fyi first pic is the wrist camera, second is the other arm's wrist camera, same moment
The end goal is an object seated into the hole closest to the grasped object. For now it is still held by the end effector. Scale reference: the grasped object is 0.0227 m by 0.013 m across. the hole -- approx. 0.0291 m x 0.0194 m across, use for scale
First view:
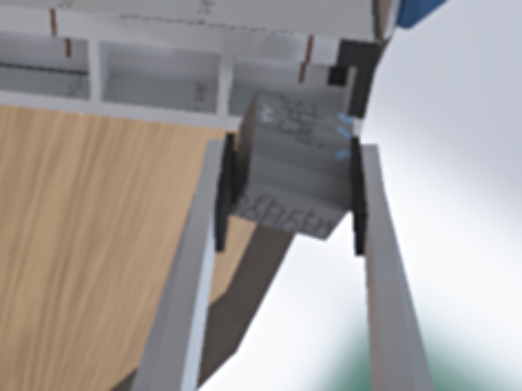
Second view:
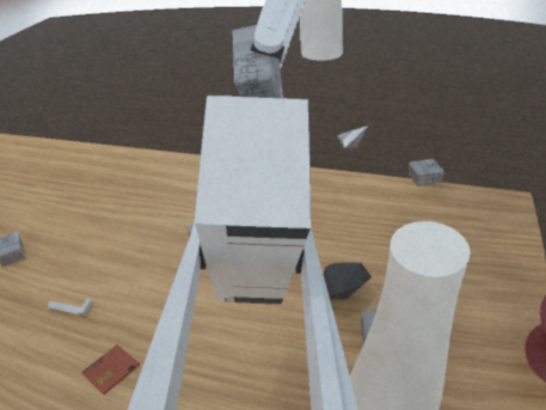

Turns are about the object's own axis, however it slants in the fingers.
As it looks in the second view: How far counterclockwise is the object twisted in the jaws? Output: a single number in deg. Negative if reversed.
20.8
